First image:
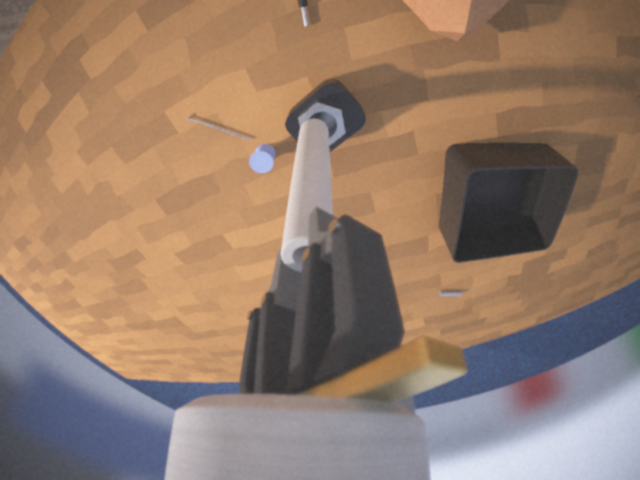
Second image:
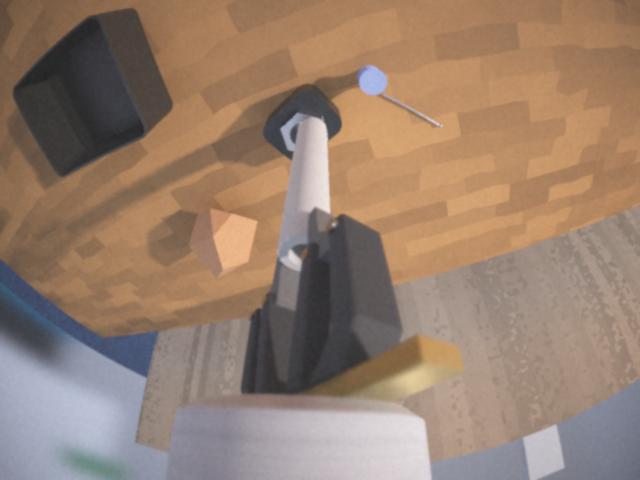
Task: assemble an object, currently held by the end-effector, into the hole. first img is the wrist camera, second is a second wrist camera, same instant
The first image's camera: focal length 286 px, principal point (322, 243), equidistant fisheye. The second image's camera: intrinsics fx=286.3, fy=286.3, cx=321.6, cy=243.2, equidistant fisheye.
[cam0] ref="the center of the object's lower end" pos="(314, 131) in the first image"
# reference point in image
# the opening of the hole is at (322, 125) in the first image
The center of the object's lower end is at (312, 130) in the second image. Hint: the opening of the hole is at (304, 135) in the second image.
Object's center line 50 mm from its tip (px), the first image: (312, 160)
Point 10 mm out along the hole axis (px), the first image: (322, 129)
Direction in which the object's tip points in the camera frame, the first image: [0.00, -0.70, 0.71]
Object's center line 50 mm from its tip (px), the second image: (310, 159)
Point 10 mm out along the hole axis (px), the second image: (304, 140)
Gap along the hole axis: 2 mm
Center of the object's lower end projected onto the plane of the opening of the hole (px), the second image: (312, 129)
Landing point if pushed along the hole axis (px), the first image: (314, 130)
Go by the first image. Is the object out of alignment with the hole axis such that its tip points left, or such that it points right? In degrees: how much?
Left, 1°
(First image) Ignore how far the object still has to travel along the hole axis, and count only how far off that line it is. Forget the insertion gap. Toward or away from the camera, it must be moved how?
Toward the camera
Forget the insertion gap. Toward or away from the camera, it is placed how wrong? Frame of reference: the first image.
Too far away from the camera
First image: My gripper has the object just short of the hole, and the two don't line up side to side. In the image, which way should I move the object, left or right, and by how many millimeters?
Right, 6 mm
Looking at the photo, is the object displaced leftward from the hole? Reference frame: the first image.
Yes
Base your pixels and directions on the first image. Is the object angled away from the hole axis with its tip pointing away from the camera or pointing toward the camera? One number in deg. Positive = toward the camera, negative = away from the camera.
2
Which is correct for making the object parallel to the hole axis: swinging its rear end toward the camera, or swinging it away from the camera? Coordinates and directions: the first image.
Toward
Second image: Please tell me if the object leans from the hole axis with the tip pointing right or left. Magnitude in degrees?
Right, 1°
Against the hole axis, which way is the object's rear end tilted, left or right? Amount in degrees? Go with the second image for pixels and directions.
Left, 1°
